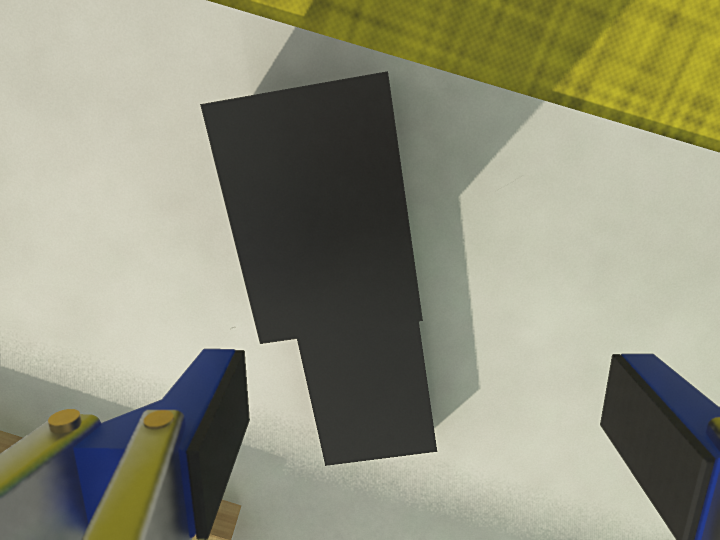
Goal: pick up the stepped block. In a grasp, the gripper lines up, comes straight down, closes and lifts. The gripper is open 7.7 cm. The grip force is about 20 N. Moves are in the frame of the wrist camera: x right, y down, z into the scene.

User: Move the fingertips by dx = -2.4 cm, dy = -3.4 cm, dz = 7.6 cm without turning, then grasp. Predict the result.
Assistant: It's held firmly, and lifts cleanly.

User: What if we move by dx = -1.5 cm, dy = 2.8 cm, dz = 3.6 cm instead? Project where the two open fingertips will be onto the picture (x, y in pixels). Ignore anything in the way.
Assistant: (221, 456) and (495, 460)

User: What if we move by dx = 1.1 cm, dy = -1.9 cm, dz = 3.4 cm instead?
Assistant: (310, 290) and (588, 293)
